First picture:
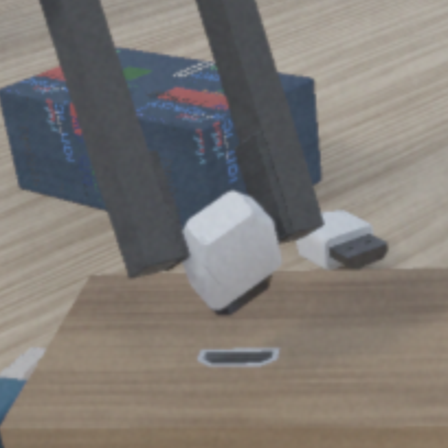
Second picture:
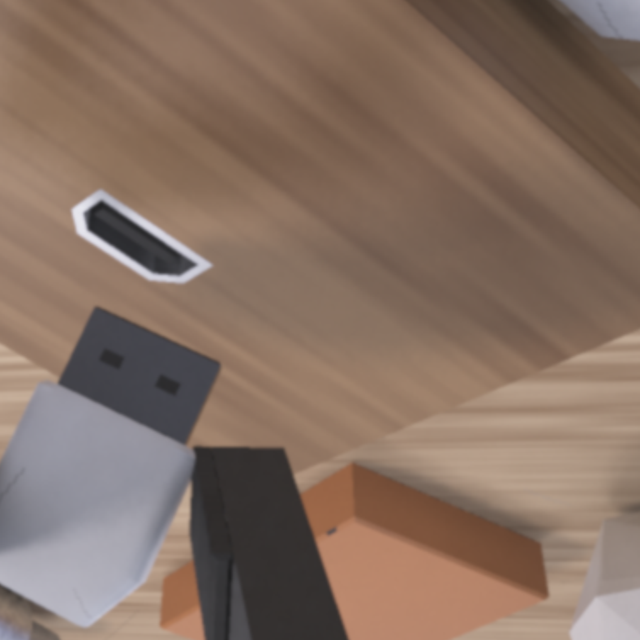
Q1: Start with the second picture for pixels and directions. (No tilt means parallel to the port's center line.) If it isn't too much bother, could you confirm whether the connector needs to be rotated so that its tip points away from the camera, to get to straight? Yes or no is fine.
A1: Yes

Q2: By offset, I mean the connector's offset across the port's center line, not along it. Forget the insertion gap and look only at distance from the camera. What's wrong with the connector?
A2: Too close to the camera.

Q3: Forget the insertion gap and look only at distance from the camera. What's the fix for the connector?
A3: Move it away from the camera.

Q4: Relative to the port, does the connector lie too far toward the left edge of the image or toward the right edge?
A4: It lies too far toward the right edge.

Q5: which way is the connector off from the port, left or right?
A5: right

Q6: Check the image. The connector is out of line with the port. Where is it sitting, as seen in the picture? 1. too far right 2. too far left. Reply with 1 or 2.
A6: 1

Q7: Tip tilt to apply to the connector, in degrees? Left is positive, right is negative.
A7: +20°

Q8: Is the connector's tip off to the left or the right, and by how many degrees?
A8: The right, 20°
